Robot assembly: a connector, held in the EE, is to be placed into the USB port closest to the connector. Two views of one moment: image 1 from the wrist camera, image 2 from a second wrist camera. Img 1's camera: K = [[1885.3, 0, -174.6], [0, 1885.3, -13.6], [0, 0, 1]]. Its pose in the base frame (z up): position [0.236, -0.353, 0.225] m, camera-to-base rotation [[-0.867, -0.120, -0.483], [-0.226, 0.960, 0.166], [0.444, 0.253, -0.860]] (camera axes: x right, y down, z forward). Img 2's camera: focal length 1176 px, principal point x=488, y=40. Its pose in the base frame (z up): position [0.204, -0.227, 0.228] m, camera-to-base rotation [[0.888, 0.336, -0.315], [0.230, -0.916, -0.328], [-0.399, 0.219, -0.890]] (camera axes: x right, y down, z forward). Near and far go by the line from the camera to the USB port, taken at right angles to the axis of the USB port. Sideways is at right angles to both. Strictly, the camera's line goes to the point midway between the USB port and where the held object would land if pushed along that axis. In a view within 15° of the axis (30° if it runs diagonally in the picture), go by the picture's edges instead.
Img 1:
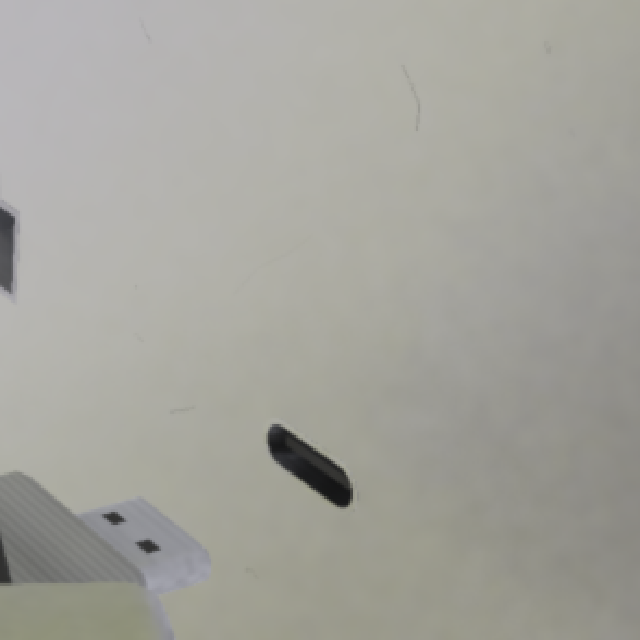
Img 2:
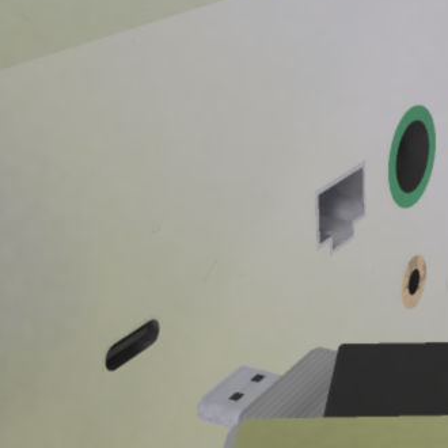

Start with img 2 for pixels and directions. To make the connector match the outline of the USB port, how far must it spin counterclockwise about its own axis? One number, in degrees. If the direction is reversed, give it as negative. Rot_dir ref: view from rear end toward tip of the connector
-1

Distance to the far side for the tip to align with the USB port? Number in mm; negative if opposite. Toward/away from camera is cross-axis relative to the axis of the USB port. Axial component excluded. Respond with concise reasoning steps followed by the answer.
Img 2: tip at x=220, y=391, USB port at x=132, y=344
Img 1: tip at x=173, y=537, USB port at x=309, y=465
Let g be the gap along the axis, d the offset away from img 2's camera, and s the offset downward in img 2
s ≈ 2.3 mm
In img 2 it looks 9.7 mm out along the axis: 0.81 g + 0.59 d - 0.01 s = 9.7
In img 1 it looks 1.9 mm across the axis (down is positive): -0.95 d - 0.3 s = 1.9
Solving: g = 14.0 mm, d = -2.7 mm
Answer: 2.7
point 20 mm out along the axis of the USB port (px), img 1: x=62, y=536
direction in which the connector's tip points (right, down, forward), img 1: [0.90, -0.12, 0.43]
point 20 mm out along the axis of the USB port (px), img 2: x=290, y=384
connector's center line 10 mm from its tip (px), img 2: x=305, y=413
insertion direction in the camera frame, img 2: [-0.92, -0.10, 0.39]
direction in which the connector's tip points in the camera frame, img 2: [-0.92, -0.10, 0.39]
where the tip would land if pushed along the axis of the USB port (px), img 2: x=110, y=362
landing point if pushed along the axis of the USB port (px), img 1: x=344, y=486
